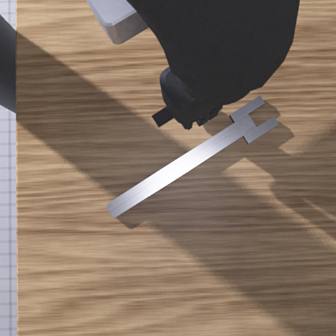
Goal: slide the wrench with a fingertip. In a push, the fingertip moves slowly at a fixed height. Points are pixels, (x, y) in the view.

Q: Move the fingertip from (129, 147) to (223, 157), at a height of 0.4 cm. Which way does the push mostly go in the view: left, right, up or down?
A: right

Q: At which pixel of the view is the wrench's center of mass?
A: (197, 156)

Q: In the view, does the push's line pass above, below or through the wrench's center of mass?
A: Through it

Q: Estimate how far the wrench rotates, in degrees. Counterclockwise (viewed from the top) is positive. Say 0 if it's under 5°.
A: 0
